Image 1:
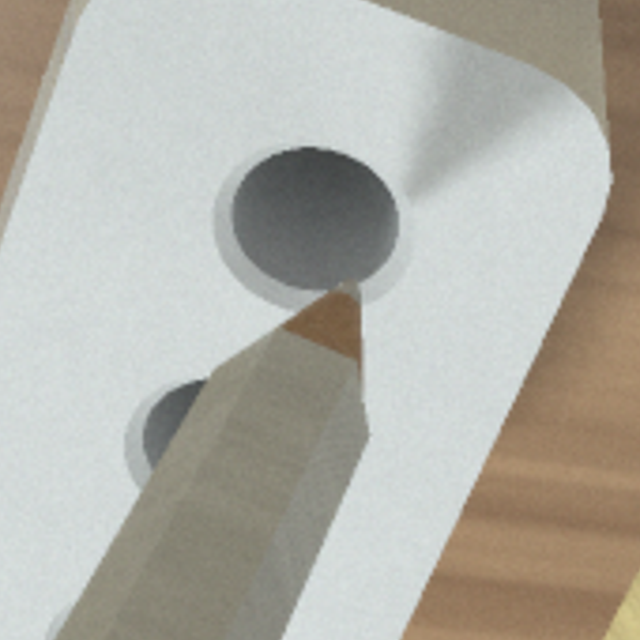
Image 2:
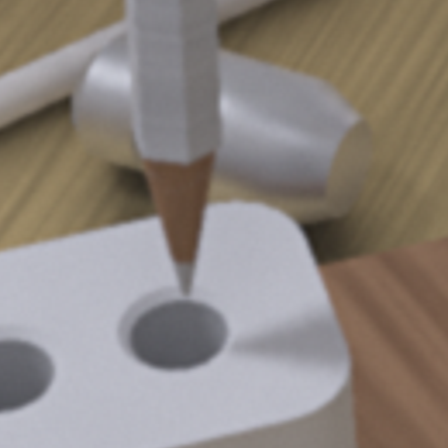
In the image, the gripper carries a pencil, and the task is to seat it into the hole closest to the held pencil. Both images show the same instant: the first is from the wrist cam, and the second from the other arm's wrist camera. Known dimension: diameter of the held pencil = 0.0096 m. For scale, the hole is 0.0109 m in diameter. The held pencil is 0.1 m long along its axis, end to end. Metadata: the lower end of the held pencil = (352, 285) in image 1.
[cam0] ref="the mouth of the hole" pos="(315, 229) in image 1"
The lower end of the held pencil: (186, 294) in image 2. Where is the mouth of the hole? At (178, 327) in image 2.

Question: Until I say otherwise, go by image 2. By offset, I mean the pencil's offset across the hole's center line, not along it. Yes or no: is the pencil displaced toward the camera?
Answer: Yes

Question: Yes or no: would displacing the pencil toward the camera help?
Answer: No

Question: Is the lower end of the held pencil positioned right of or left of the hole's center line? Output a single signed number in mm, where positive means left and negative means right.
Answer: -1.3

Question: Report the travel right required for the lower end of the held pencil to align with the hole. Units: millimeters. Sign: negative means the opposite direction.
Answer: -1.3

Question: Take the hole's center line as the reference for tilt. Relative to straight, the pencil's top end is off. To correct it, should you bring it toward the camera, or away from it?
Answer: toward

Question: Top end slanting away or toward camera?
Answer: away

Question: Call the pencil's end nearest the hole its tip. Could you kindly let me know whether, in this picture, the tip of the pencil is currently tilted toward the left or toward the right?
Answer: The tip is tilted toward the left.

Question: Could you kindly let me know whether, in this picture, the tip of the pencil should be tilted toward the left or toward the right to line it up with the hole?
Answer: The tip should be tilted toward the right.
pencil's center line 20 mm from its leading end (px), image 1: (287, 412)
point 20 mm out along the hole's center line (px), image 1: (298, 391)
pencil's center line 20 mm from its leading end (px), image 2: (177, 130)
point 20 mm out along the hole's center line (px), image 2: (161, 191)
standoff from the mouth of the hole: 7.1 mm
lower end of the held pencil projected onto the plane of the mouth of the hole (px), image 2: (191, 341)
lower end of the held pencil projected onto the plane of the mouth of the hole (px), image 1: (356, 230)

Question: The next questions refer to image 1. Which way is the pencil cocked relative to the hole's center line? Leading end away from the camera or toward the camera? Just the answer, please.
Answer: away

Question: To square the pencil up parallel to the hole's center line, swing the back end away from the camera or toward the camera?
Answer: away
